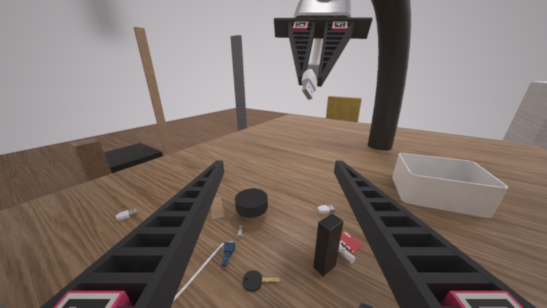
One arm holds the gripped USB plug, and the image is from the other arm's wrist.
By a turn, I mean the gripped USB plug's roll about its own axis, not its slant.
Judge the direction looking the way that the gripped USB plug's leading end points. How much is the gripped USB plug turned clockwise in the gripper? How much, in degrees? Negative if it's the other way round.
32
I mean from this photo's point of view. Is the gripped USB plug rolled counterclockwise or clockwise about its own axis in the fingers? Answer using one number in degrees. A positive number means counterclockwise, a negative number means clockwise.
32
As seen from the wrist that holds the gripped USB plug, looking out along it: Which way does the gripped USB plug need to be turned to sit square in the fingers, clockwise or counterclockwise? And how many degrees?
32 degrees counterclockwise
